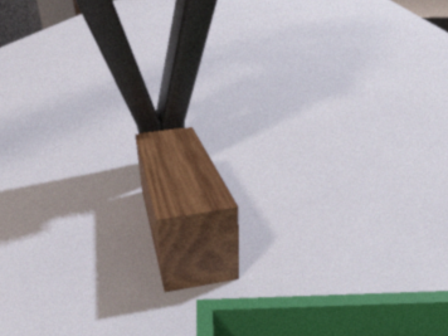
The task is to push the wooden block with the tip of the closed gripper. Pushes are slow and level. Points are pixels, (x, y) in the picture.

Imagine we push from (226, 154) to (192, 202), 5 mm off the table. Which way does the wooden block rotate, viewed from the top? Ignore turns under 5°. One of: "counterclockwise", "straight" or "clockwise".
counterclockwise
